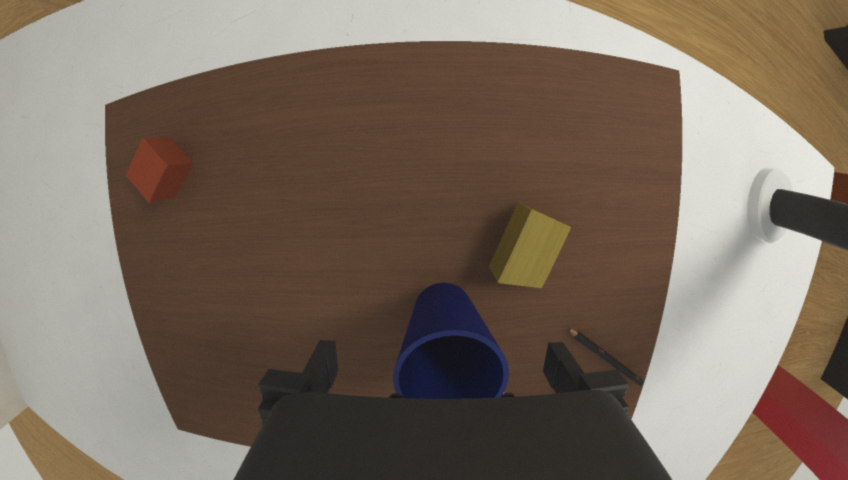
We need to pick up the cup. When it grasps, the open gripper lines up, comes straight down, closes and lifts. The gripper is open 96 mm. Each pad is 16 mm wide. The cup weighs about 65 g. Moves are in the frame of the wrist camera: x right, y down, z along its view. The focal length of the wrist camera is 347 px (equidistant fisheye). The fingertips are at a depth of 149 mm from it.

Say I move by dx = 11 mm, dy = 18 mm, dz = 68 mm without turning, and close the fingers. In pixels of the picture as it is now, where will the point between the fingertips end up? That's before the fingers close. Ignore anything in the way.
(453, 350)

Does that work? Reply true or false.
true

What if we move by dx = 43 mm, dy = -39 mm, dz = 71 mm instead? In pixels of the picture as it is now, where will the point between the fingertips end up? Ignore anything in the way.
(504, 263)

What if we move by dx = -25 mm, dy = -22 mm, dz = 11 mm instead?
(387, 307)
